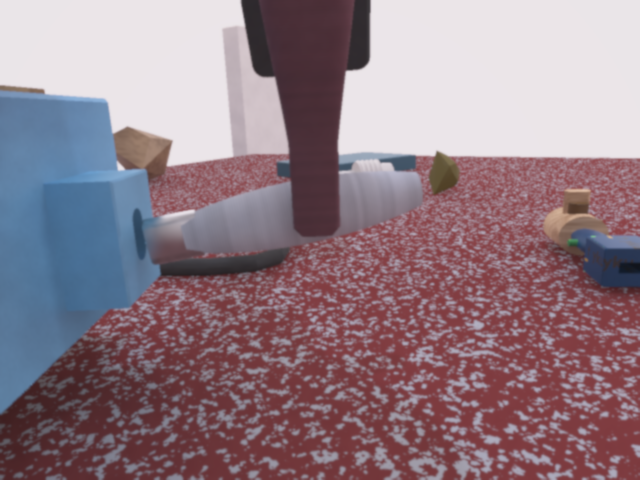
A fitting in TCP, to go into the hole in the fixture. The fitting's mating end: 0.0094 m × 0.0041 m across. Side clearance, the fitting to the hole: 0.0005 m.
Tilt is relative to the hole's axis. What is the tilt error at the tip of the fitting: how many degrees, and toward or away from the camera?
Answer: 8° toward the camera
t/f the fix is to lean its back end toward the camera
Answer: true
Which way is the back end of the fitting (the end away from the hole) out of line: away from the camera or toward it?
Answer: Away from the camera
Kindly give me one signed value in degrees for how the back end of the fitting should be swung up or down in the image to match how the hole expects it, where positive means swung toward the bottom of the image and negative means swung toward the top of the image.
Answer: +9°
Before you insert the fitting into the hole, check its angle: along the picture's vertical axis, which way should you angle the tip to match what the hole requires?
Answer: Up
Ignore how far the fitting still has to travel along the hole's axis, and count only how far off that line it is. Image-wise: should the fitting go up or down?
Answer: Up
